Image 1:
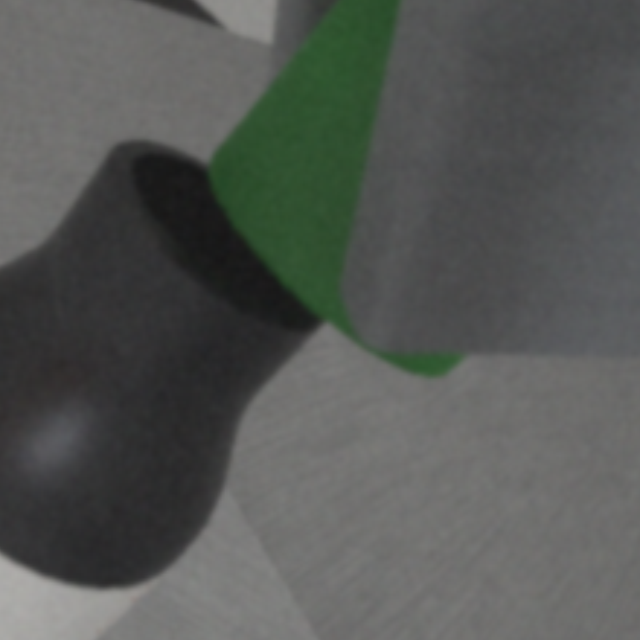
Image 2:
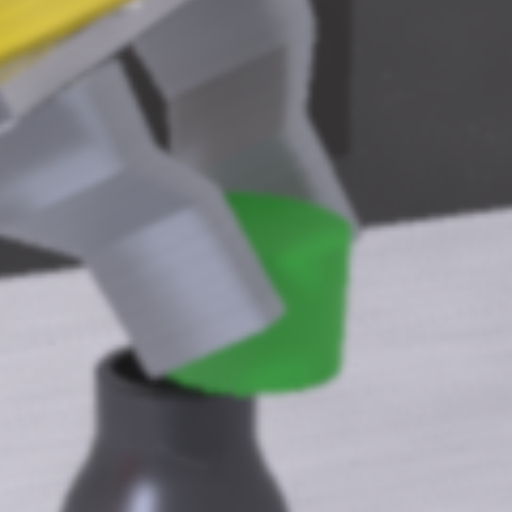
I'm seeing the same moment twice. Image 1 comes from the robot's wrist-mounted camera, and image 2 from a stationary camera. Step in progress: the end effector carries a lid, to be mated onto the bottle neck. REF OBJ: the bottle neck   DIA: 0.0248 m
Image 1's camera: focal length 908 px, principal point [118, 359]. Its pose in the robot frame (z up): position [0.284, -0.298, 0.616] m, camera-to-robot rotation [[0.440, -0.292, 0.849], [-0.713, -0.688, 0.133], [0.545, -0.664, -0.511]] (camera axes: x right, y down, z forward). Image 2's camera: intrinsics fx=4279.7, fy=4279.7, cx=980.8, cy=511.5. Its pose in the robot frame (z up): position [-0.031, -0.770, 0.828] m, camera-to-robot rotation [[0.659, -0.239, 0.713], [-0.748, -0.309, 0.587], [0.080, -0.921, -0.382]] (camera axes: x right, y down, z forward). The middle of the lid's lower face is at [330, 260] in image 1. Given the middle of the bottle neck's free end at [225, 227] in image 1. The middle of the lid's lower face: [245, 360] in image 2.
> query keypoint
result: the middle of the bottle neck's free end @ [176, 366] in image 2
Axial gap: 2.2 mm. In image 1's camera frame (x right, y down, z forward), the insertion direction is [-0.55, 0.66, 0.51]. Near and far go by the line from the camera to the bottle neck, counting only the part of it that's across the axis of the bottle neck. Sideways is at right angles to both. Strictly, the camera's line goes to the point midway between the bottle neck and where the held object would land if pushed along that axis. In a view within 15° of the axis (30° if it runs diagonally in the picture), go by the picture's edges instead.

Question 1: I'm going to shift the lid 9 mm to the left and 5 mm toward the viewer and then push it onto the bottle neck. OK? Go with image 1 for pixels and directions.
No. Tilt the lid's top 2 degrees toward the viewer, pivoting on its leading end. Then make that move, and push it straight on.
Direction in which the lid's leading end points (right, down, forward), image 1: [-0.58, 0.66, 0.48]
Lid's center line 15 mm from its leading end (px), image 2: [251, 268]
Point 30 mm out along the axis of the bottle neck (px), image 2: [178, 180]
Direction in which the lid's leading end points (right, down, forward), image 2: [-0.13, 0.92, 0.37]
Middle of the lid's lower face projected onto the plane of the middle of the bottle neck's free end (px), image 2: [245, 374]
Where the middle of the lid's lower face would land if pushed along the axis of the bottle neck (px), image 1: [314, 277]

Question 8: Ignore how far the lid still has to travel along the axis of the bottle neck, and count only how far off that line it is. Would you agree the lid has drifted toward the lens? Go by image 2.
Yes

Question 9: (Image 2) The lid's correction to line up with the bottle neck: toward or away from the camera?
Away
